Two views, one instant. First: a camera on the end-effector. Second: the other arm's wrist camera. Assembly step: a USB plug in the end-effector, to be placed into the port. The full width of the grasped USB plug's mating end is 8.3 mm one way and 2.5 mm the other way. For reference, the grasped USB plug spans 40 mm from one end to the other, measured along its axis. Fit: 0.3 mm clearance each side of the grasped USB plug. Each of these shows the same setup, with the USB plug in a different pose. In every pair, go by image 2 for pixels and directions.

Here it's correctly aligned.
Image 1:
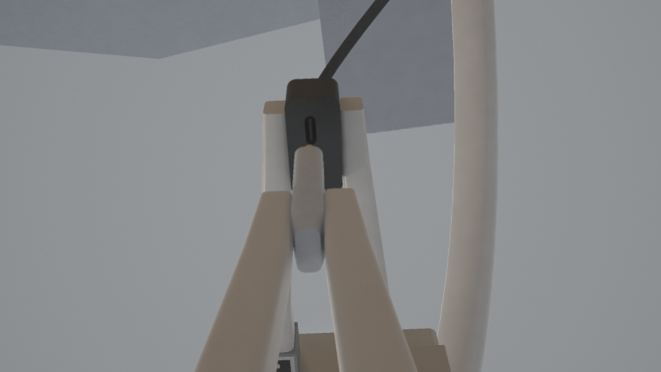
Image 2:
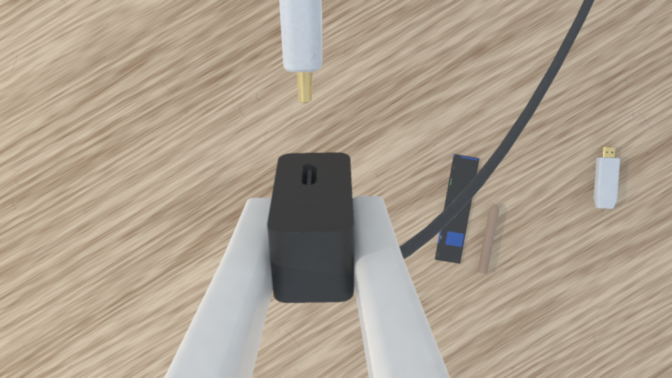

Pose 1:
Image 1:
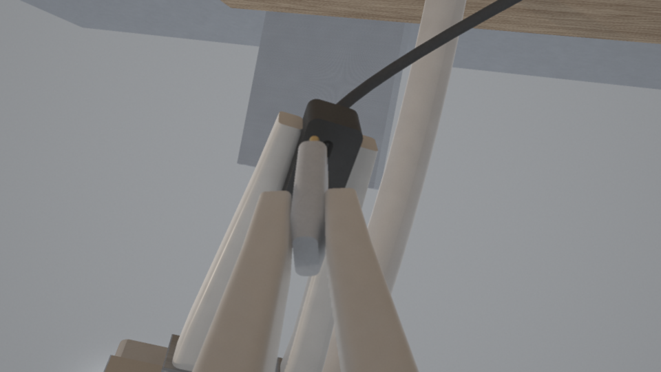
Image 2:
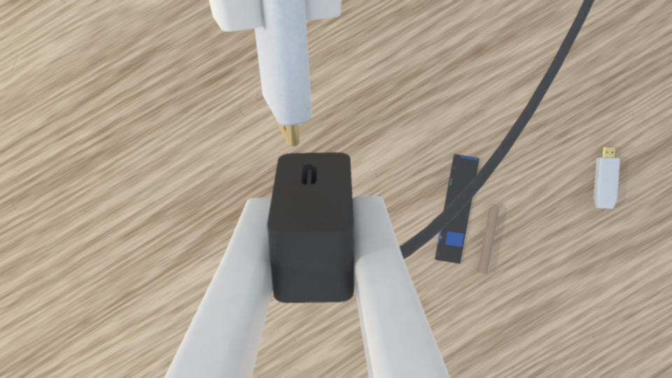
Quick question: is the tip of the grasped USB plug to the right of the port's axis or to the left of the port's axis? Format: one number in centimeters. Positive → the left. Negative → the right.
+0.36
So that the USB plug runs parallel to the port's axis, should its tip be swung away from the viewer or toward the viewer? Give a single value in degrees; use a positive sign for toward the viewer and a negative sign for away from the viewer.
+10
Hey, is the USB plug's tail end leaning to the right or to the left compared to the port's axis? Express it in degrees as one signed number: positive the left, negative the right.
+1
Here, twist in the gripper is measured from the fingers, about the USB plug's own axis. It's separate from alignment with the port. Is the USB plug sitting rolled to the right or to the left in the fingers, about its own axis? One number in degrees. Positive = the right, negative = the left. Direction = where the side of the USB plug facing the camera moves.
0
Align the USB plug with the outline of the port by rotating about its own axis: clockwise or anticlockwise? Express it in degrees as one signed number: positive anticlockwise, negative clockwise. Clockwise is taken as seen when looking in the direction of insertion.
-20
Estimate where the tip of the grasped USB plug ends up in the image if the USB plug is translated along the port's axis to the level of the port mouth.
(291, 165)

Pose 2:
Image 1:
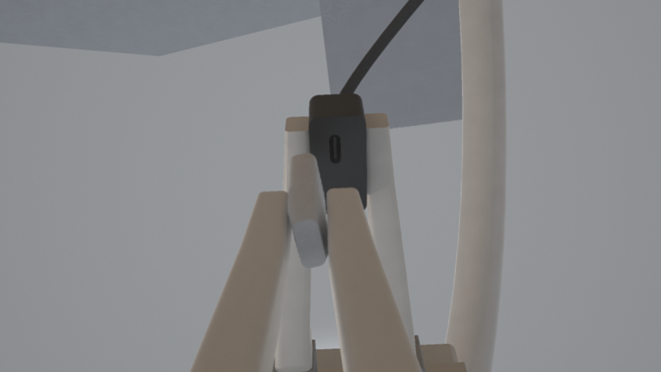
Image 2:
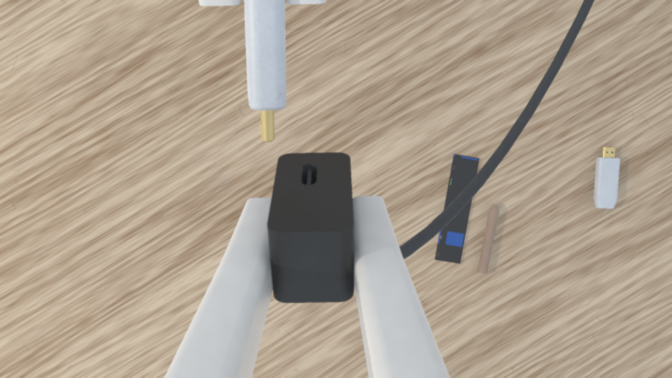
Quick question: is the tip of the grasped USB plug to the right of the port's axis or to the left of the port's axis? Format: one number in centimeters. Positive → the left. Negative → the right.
+0.78
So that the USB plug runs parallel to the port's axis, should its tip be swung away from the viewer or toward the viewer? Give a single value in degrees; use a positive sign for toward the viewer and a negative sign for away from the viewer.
-7
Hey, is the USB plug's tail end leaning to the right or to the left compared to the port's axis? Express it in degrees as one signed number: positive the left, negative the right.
-3
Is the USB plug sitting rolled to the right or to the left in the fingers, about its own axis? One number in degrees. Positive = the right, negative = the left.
+9
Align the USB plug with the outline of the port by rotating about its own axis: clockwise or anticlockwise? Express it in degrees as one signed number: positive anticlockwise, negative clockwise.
-9
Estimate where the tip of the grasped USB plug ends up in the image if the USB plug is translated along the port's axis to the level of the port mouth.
(270, 176)

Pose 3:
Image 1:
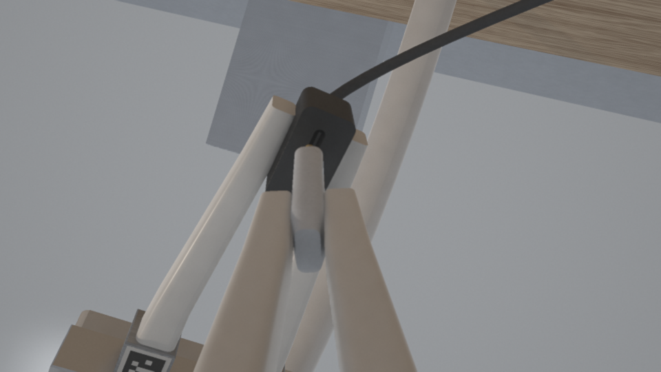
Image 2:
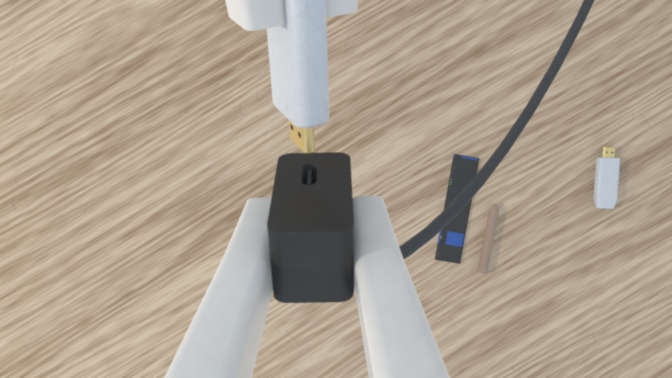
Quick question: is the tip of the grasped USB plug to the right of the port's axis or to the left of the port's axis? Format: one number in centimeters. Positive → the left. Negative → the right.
+0.11
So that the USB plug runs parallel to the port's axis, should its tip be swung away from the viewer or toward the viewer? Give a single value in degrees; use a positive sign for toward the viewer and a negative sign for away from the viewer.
+2
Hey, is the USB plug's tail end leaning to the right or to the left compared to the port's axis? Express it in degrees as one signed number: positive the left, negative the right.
0
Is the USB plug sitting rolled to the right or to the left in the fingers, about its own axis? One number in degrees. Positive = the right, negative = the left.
0
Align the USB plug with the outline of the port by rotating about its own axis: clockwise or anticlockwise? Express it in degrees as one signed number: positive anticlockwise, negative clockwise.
-27
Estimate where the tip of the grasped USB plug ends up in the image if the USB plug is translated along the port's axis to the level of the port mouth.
(304, 177)
